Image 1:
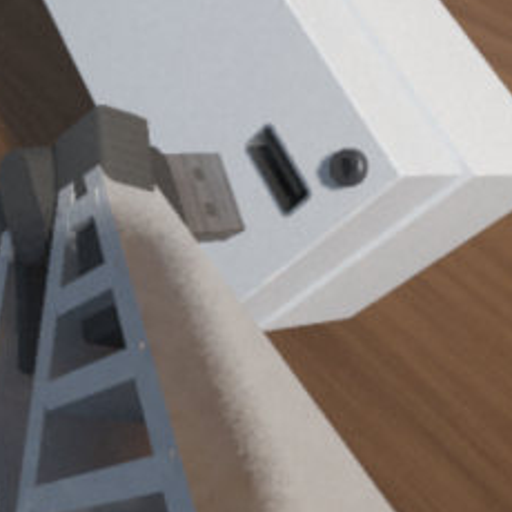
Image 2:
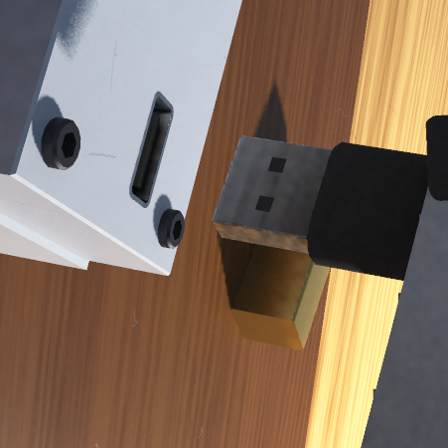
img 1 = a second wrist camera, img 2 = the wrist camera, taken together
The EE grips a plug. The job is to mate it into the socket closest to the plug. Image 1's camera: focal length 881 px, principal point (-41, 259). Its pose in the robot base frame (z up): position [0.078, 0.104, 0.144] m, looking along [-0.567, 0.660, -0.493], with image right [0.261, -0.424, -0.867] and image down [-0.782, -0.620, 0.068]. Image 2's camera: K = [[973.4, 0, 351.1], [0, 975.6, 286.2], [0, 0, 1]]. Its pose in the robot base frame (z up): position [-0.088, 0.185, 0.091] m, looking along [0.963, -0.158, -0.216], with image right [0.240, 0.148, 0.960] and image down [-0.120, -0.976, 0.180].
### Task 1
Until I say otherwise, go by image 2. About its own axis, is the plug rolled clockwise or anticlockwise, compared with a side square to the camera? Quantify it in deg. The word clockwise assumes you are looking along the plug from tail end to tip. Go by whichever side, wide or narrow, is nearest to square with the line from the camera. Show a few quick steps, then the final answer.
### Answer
Across its tip, its midline runs from (215, 229) to (244, 144)
Square to the camera, that would run from (222, 235) to (238, 136)
So it's rolled about 27° clockwise
Answer: clockwise, 27°

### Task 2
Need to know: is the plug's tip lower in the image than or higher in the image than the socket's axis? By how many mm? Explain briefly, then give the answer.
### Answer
Tip at (230, 186), socket at (151, 150)
Gap along the axis ≈ 11.9 mm
Pushed straight in, it lands at (140, 170)
Its miss has a component of 22.1 px toward the bottom of the picture
Scale that way ≈ 8.09 px/mm
Offset = 22.1 / 8.09 = 2.7 mm
Answer: lower, 2.7 mm

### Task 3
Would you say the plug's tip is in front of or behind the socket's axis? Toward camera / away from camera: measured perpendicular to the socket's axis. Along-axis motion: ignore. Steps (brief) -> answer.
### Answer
Image 2: tip at (230, 186), socket at (151, 150)
Image 1: tip at (222, 196), socket at (277, 169)
Let g be the gap along the axis, d the offset away from image 2's camera, and s the offset downward in image 2
s ≈ 2.7 mm
In image 2 it looks 9.7 mm out along the axis: 0.9 g + 0.43 d - 0.01 s = 9.7
In image 1 it looks 3.6 mm across the axis (down is positive): -0.78 d + 0.62 s = 3.6
Solving: g = 12.0 mm, d = -2.5 mm
Answer: in front

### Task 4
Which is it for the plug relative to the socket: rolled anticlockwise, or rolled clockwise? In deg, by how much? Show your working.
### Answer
Across its tip, its midline runs from (215, 229) to (244, 144)
Matched to the socket, that would run from (218, 233) to (242, 139)
So it's rolled about 11° clockwise
Answer: clockwise, 11°

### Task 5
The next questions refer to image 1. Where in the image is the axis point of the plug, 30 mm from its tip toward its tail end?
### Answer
(51, 204)

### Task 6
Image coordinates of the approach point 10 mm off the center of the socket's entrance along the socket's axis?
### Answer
(229, 171)

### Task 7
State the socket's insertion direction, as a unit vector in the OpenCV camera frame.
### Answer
[0.87, -0.07, 0.49]

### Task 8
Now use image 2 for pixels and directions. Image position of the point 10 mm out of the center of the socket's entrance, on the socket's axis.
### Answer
(226, 162)

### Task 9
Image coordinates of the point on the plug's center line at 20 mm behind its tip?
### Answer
(390, 213)

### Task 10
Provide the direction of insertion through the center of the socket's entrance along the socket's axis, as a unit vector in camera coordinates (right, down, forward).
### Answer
[-0.96, -0.18, 0.22]

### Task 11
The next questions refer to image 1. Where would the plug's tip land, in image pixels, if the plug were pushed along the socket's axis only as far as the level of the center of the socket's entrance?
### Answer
(280, 194)
